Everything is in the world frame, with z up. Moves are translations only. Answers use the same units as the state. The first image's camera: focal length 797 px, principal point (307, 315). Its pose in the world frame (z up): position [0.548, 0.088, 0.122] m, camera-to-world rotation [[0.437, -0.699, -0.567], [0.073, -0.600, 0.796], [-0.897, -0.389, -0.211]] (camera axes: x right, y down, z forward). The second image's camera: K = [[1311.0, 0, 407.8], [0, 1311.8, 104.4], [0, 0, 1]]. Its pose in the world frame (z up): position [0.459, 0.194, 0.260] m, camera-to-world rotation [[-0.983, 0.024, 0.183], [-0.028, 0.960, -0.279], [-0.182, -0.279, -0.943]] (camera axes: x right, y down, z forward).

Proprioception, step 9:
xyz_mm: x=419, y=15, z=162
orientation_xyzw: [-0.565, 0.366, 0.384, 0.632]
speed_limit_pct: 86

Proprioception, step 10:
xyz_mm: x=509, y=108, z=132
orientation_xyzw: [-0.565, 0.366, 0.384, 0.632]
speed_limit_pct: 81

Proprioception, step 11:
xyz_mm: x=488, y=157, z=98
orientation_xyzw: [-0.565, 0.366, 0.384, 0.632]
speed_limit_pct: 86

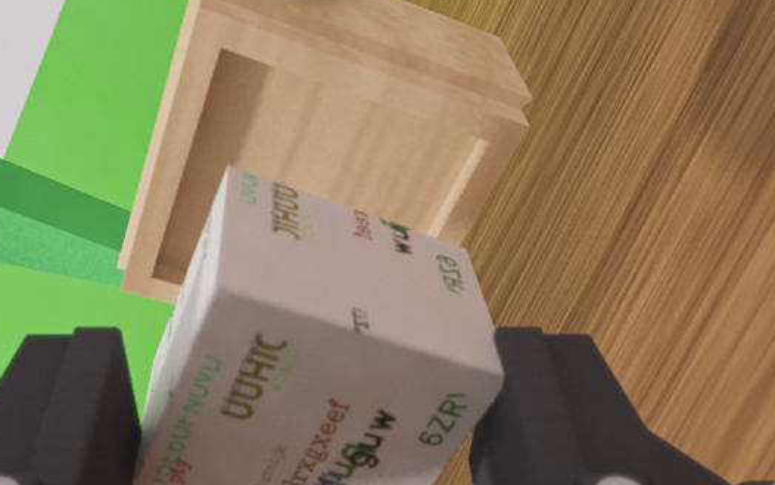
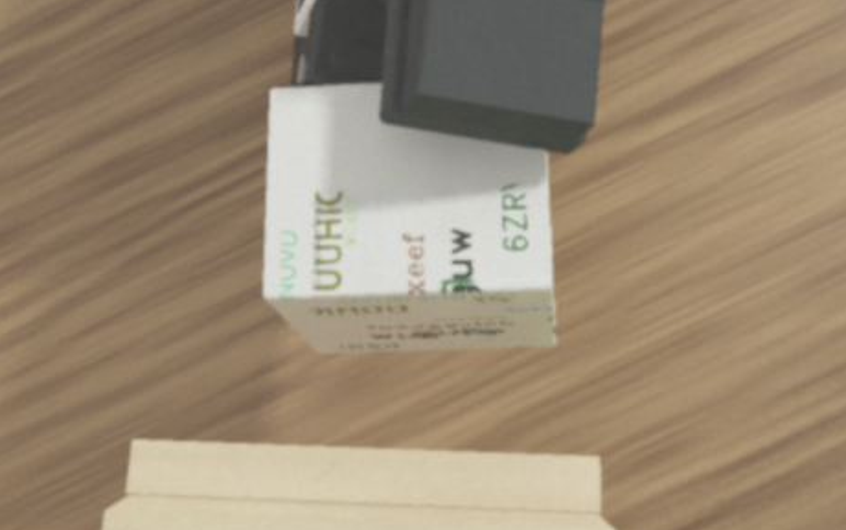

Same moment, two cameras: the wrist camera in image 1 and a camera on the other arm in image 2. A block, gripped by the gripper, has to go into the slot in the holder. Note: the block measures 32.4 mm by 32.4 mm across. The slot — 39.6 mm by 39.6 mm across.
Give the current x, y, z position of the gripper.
x=488, y=157, z=98
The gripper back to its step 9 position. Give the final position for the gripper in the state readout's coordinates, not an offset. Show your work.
Now at x=488, y=157, z=98
Move by x=-69, y=-142, z=64
x: 488 - 69 = 419
y: 157 - 142 = 15
z: 98 + 64 = 162
So: x=419, y=15, z=162
